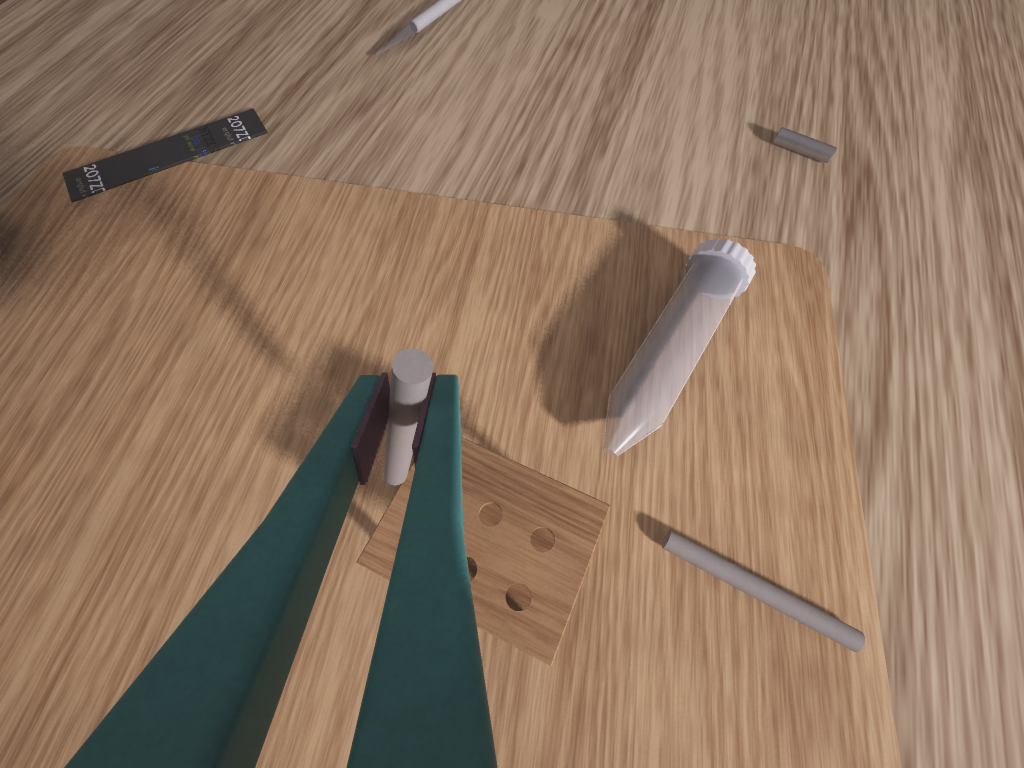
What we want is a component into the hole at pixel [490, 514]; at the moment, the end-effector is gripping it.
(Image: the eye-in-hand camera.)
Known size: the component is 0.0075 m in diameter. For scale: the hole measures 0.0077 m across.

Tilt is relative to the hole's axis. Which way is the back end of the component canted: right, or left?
It's canted right.

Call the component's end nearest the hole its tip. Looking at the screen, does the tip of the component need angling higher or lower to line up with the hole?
Higher

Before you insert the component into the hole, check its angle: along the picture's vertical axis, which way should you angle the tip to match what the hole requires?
Up

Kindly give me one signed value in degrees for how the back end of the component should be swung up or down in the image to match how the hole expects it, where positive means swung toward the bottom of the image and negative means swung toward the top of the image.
+2°

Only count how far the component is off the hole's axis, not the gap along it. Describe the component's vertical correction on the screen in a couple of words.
Move it down

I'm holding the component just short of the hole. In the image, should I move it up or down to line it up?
down

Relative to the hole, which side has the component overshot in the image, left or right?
Left

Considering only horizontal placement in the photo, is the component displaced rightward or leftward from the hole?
It's displaced leftward.

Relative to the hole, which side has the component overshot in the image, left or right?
Left
